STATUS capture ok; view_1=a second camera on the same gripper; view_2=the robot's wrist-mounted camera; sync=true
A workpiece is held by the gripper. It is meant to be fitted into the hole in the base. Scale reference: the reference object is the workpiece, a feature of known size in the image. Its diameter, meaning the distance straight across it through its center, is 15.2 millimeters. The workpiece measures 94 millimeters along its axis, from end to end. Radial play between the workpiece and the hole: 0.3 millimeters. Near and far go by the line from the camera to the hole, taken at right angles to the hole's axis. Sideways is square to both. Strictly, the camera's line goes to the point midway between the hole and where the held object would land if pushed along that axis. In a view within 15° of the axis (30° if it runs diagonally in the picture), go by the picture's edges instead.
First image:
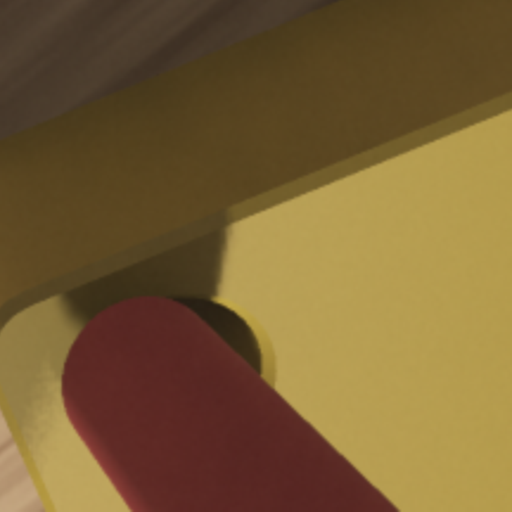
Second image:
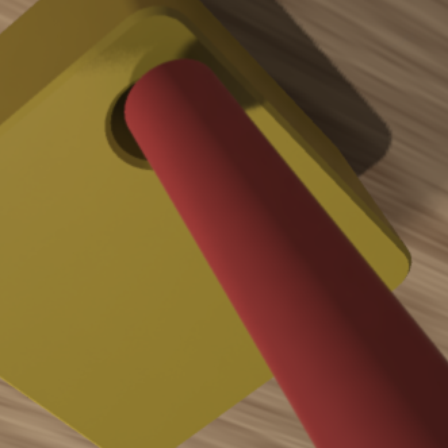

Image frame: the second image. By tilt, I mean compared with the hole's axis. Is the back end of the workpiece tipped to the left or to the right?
right

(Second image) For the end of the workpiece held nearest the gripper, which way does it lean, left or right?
right

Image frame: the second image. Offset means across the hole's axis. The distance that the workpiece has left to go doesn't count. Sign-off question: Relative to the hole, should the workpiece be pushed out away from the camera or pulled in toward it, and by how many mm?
Out away from the camera, 4.9 mm

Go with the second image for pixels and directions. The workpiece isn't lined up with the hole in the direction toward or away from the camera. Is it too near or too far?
Too near

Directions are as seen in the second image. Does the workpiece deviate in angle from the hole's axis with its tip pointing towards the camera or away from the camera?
Towards

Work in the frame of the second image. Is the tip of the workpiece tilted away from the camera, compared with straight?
No

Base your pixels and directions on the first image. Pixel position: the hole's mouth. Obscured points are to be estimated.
x=183, y=378

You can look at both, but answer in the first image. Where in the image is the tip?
x=141, y=377

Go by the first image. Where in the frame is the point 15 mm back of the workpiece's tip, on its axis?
x=207, y=456

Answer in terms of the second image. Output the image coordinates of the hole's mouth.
x=161, y=122

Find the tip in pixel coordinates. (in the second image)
x=172, y=102

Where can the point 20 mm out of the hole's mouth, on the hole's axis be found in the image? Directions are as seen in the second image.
x=190, y=201

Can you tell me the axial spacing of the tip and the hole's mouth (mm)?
3.5

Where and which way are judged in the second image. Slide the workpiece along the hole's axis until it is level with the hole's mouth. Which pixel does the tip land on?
x=167, y=91

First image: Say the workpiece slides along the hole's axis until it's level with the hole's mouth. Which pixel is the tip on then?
x=132, y=356

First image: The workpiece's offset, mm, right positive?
-3.5 mm

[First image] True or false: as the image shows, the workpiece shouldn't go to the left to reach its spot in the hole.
True

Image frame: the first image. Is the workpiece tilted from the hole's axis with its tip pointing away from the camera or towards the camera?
Away

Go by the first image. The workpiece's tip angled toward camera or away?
away
